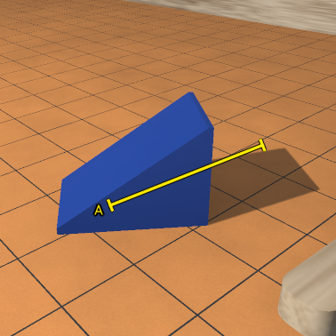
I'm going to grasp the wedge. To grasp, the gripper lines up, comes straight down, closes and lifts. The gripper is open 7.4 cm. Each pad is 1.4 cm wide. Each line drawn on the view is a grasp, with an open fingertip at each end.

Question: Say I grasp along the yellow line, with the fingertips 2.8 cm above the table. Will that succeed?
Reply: No.
